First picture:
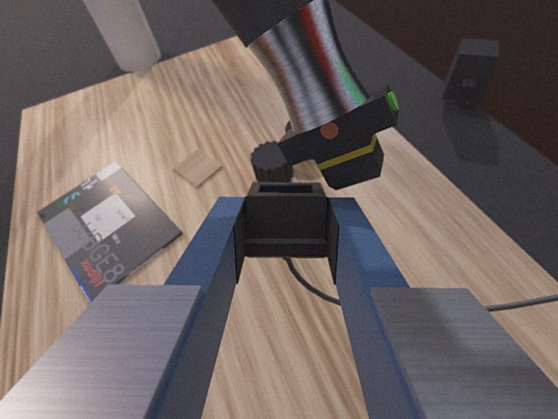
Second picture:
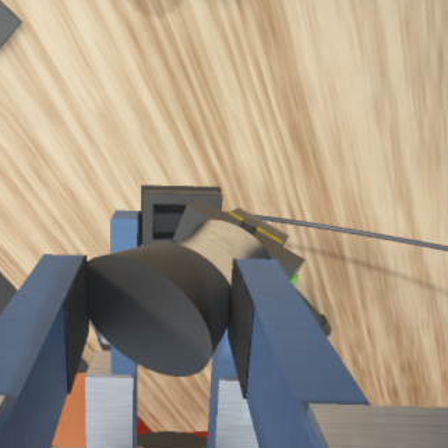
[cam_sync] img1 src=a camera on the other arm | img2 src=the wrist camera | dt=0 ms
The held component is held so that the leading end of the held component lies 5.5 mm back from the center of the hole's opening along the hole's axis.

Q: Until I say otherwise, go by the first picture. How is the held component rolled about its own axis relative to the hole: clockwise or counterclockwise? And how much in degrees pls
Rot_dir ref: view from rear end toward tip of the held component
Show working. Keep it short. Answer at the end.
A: Across its tip, its midline runs from (338,183) to (381,169)
Matched to the hole, that would run from (338,187) to (380,166)
So it's rolled about 23° clockwise
Answer: Clockwise, 23°

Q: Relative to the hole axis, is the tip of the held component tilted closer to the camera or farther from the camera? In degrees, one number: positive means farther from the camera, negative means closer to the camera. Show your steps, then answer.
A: If it were straight, the held component would be seen about 78° from end-on
It's seen about 67° from end-on
Its rear end leans 78 - 67 = 11° closer to the camera, so its tip points farther from the camera
Answer: +11

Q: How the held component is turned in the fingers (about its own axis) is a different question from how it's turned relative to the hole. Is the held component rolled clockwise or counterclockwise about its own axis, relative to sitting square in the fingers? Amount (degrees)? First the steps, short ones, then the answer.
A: Across its tip, its midline runs from (338,183) to (381,169)
Square in the fingers, that would run from (338,187) to (381,166)
So it's rolled about 21° clockwise
Answer: Clockwise, 21°

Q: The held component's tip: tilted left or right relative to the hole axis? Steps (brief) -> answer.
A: Tip at (359,177)
50 mm back along its center line: (301,56)
If it were straight, that would be at (370,38)
The difference has a component of 68.2 px left
At about 2.9 px/mm, that's 68.2 / 2.9 = 23.5 mm
Its rear end leans asin(23.5 / 50) = 28° that way, so its tip points right
Answer: Right

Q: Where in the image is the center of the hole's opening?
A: (286,188)

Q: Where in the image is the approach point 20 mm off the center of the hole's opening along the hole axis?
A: (286,139)

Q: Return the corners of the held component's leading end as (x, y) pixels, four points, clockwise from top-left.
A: (341,177), (383,163), (380,176), (335,190)

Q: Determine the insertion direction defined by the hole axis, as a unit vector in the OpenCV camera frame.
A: [0.00, 0.95, 0.31]

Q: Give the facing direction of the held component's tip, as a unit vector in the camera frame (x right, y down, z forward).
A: [0.49, 0.79, 0.36]

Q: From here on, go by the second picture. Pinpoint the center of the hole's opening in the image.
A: (181,222)

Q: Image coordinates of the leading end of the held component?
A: (258,234)

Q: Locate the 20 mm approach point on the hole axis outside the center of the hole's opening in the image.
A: (183,230)

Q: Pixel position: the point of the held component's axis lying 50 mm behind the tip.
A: (203,272)

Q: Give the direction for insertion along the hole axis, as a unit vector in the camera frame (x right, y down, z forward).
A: [0.02, -0.24, 0.97]

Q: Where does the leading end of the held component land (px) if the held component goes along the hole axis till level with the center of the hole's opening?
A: (256,231)

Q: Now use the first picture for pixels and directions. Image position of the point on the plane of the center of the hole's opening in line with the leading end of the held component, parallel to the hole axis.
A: (358,190)

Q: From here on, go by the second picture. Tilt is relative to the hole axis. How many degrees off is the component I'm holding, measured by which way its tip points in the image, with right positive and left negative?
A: 29°

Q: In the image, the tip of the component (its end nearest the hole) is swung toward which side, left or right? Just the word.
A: right
